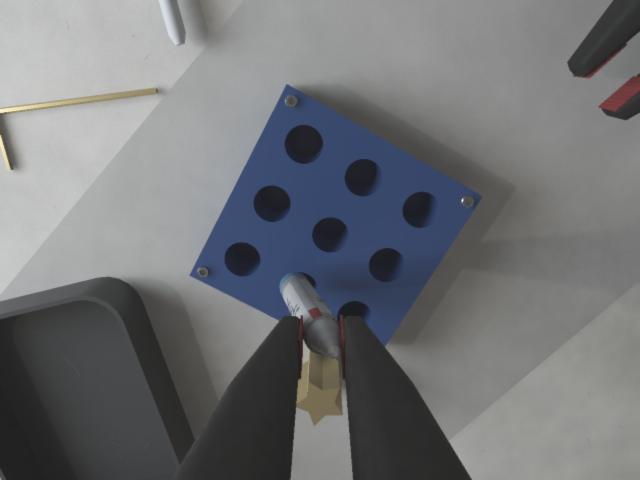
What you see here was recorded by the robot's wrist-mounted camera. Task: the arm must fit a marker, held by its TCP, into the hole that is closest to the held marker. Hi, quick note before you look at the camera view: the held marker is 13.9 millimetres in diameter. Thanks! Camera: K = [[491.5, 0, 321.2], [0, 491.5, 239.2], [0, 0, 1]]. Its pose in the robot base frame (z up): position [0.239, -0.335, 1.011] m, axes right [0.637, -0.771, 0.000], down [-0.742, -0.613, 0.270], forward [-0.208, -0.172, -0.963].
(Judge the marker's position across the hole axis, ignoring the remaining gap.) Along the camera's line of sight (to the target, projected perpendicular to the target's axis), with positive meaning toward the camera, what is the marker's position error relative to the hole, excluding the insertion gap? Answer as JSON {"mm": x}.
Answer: {"mm": 5.3}

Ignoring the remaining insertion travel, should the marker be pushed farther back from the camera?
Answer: Yes.

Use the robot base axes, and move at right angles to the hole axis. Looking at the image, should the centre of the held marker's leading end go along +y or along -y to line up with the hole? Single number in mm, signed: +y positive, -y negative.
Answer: -5.3

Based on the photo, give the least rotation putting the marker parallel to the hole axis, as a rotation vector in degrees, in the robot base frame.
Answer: [-5, -12, 0]

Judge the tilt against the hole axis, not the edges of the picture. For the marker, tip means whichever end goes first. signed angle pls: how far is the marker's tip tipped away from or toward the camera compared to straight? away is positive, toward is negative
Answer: +7.7°

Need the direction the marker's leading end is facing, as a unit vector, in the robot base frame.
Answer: [-0.21, 0.09, -0.97]

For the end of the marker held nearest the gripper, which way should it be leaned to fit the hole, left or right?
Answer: left

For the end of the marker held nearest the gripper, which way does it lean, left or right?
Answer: right
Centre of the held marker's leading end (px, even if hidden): (293, 285)
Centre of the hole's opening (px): (299, 288)
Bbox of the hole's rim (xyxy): [281, 272, 316, 305]
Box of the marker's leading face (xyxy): [281, 273, 306, 297]
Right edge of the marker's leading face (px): (305, 286)
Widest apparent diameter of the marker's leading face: 25 px
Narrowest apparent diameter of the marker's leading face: 24 px
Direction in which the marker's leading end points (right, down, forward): [-0.21, -0.16, 0.96]
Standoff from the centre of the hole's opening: 10.6 mm
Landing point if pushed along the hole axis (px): (294, 278)
